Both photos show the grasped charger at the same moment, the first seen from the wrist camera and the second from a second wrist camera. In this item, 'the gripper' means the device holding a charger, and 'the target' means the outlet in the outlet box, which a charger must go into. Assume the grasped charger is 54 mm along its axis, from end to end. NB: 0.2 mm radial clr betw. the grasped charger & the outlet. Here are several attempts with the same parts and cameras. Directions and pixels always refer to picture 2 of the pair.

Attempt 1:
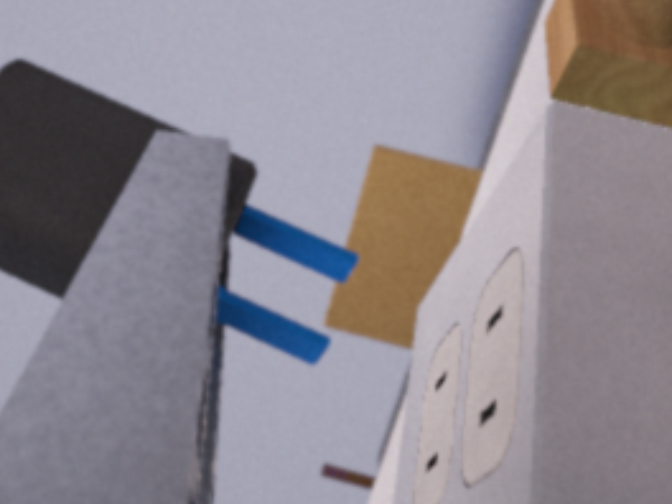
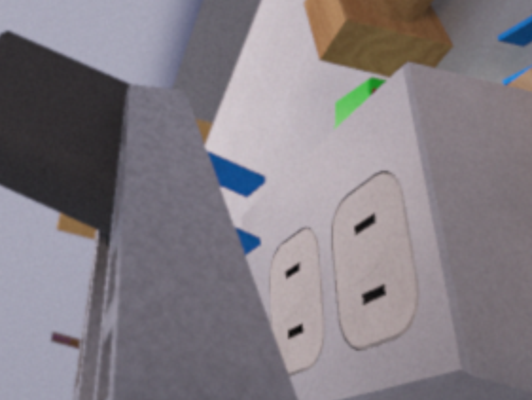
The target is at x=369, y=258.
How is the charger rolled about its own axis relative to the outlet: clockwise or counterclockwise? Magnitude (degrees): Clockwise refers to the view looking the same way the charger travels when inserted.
counterclockwise, 5°
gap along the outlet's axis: 21.0 mm

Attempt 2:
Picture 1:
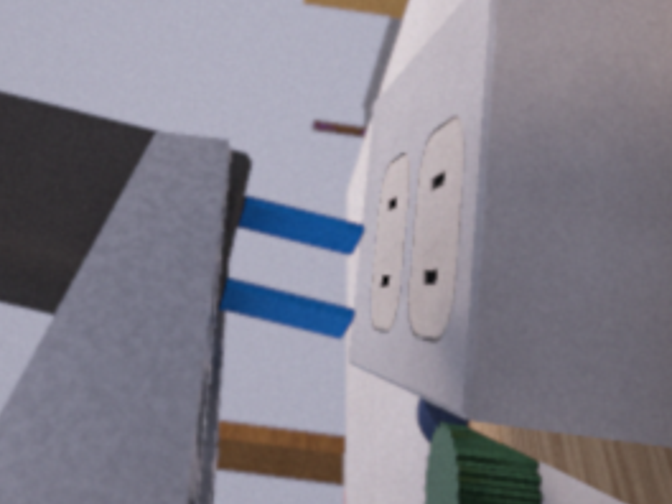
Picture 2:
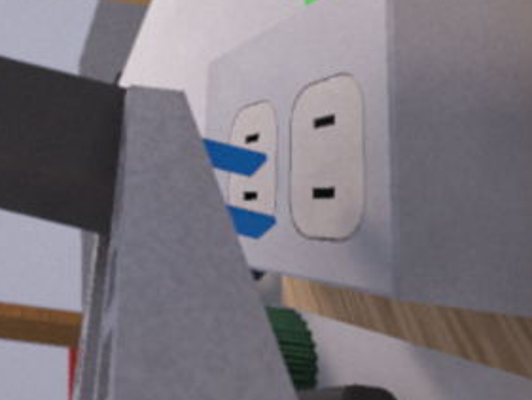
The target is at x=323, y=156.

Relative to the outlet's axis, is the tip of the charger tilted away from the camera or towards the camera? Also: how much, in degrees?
0°

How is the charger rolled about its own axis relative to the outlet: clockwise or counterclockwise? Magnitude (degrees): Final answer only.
counterclockwise, 27°
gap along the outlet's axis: 9.4 mm

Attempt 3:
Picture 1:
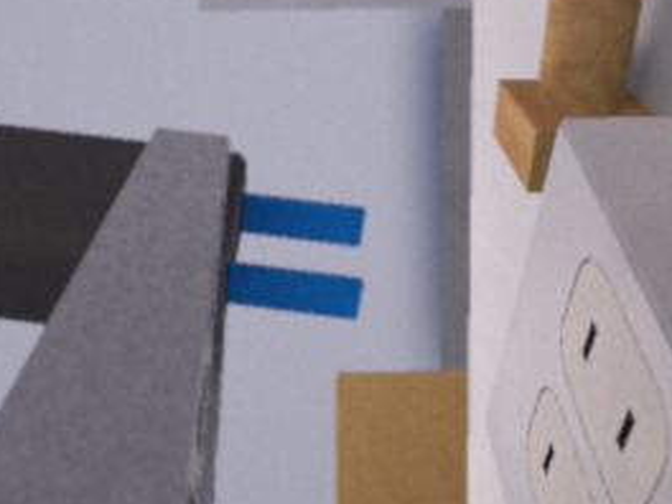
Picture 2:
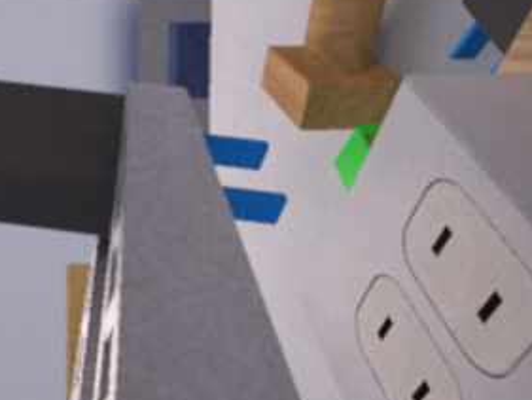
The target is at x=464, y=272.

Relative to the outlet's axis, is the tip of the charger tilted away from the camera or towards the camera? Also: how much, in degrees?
towards, 2°

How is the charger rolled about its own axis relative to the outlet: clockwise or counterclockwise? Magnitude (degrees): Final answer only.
0°
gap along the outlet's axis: 29.6 mm
